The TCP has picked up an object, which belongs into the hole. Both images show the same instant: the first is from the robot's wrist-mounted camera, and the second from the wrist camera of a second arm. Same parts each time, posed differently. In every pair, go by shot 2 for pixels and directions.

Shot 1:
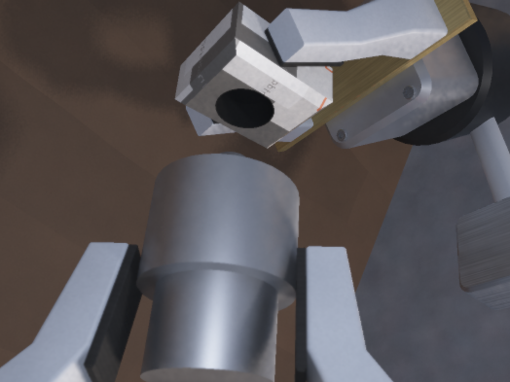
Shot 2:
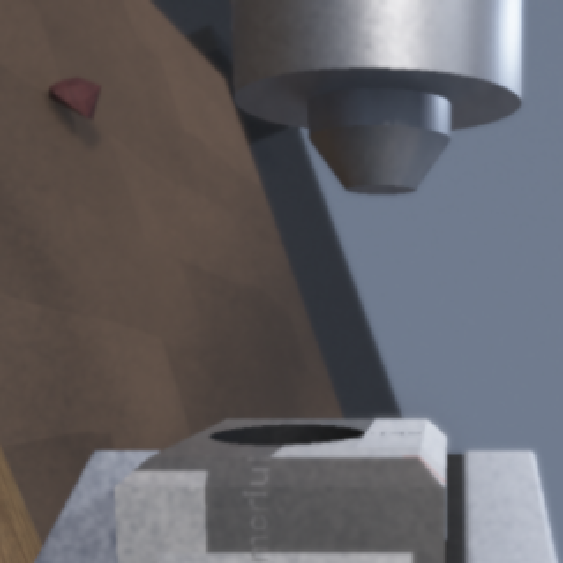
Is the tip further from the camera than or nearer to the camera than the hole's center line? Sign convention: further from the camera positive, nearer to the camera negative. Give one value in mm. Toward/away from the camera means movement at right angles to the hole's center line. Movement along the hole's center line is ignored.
7.7
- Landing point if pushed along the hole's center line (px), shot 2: x=382, y=424
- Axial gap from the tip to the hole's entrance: 28.4 mm

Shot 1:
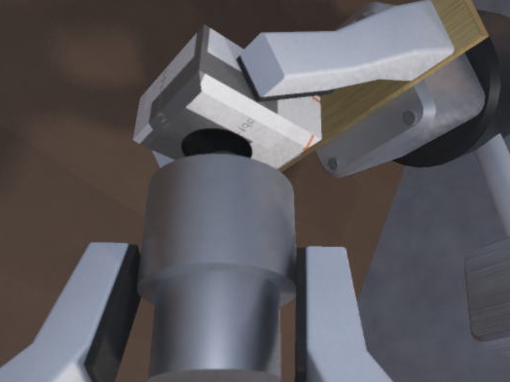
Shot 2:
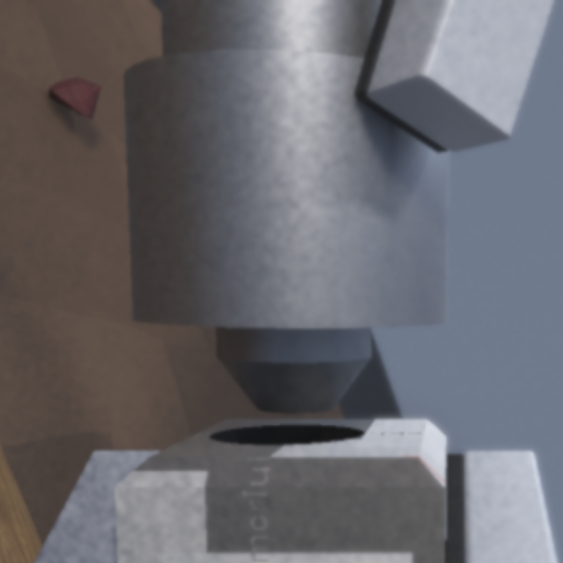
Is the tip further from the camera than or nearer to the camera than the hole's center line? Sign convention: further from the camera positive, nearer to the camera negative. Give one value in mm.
-1.5
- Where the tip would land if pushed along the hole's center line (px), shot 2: x=296, y=435
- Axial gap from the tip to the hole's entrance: 3.1 mm
